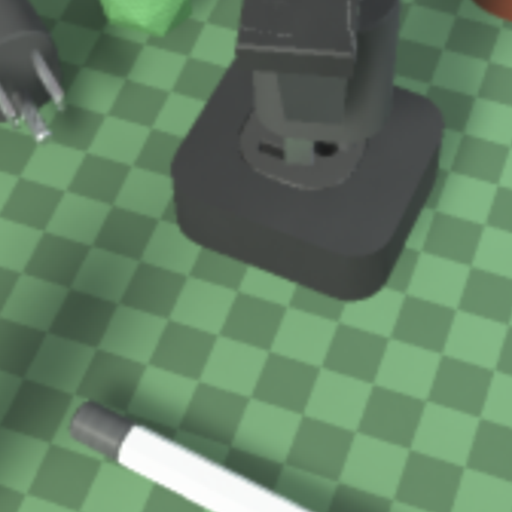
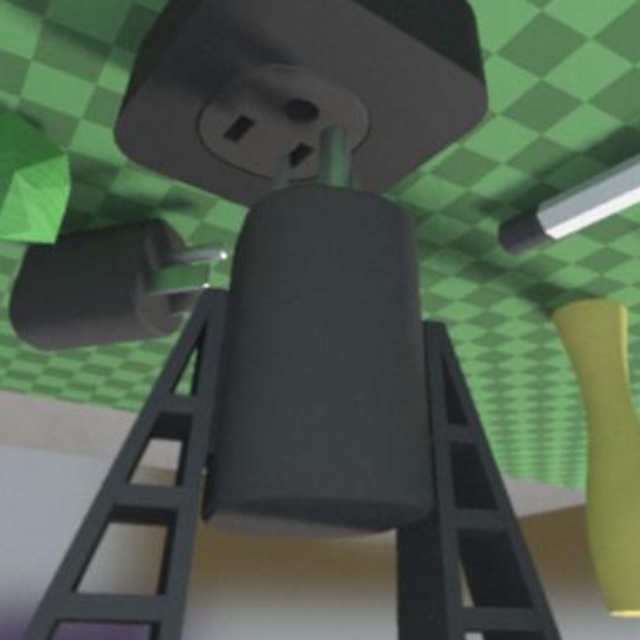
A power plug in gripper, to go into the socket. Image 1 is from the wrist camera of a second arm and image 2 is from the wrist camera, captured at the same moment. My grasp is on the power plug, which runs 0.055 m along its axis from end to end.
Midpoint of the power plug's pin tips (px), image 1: (322, 142)
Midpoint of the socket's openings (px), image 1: (303, 137)
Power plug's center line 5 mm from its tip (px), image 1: (322, 130)
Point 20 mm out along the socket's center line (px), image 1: (304, 85)
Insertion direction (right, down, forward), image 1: [-0.01, 0.54, 0.84]
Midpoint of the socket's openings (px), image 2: (282, 129)
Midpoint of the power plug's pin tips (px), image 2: (324, 154)
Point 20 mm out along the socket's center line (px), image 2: (272, 223)
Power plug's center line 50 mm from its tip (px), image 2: (314, 471)
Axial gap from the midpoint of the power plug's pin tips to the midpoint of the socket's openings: 7.7 mm
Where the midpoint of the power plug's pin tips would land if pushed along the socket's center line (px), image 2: (326, 119)
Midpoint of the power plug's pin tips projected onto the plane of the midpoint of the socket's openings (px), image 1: (321, 162)

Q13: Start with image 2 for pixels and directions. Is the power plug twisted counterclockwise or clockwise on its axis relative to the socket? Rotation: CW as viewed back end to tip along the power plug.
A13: Counterclockwise

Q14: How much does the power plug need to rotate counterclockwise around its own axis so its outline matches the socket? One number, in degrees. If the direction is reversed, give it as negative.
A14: -19

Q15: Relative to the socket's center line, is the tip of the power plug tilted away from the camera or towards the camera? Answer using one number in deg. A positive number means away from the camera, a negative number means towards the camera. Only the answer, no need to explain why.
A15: 0

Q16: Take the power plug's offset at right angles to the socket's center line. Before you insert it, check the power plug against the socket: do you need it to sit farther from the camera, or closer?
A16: Farther

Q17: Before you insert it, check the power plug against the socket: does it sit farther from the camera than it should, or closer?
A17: Closer

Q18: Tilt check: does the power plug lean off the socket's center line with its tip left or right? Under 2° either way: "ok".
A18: ok

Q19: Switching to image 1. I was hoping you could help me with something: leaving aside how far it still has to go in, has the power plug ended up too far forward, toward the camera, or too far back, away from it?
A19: forward

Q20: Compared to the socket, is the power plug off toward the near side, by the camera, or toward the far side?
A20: Toward the near side, 7.2 mm.
